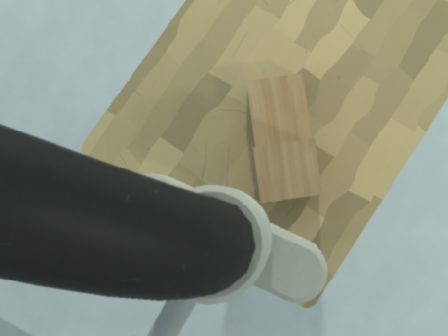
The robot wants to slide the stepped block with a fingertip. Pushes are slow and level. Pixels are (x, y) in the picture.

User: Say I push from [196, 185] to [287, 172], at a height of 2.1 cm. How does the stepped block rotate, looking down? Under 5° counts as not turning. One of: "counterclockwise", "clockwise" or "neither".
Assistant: counterclockwise
